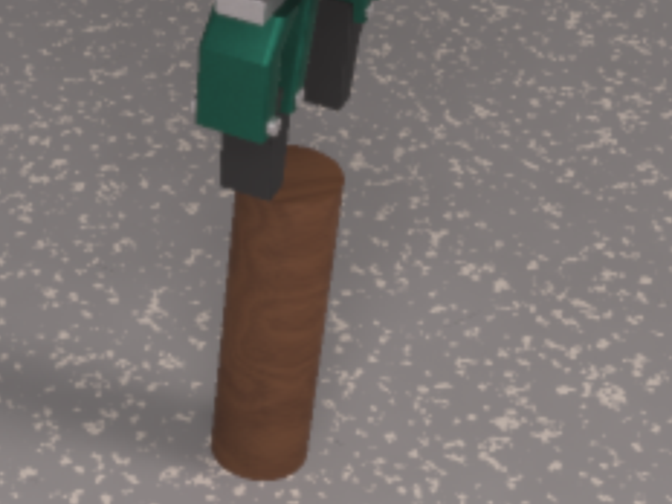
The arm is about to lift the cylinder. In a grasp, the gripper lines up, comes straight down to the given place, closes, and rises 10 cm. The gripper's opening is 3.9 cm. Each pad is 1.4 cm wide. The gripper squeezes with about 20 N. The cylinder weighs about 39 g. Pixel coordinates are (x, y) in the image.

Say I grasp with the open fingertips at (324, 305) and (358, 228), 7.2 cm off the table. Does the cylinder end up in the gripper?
No
